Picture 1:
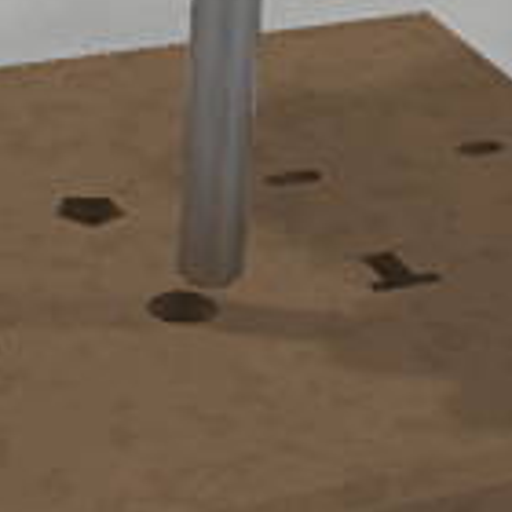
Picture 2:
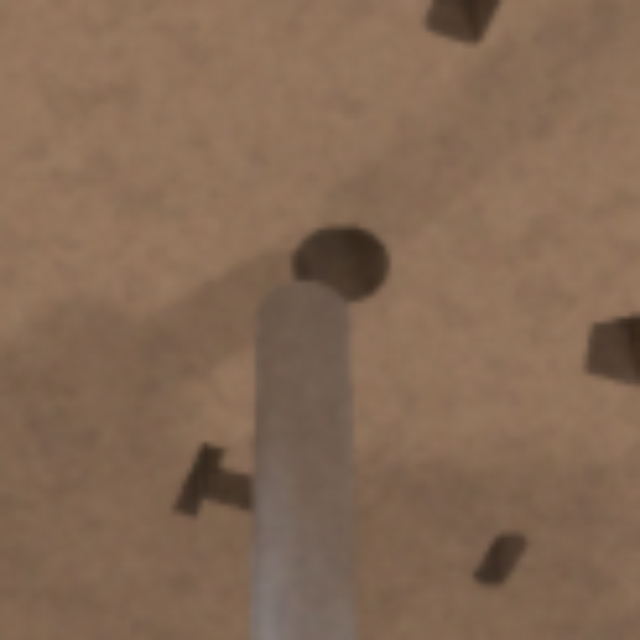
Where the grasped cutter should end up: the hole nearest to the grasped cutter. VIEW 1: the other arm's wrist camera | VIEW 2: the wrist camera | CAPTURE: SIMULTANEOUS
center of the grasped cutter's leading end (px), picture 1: (209, 275)
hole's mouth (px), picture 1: (183, 307)
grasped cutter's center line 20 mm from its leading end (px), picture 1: (225, 25)
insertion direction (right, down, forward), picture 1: [-0.13, 0.88, 0.46]
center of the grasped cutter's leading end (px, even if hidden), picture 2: (303, 312)
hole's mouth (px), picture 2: (341, 265)
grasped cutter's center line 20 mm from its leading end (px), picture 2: (303, 586)
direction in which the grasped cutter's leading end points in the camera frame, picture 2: [0.01, -0.73, 0.69]
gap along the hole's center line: 3.3 mm
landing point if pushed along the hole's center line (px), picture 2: (303, 272)
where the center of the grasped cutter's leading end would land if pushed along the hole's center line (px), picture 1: (207, 315)
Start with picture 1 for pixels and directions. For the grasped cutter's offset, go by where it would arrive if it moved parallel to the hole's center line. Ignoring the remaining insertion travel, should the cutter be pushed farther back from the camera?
Yes.
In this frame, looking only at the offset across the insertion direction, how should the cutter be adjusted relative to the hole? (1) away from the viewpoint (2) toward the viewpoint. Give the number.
1
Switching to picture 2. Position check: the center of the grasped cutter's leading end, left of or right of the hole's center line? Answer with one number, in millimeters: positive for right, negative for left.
-2.0
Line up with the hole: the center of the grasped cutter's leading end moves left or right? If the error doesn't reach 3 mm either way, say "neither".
neither
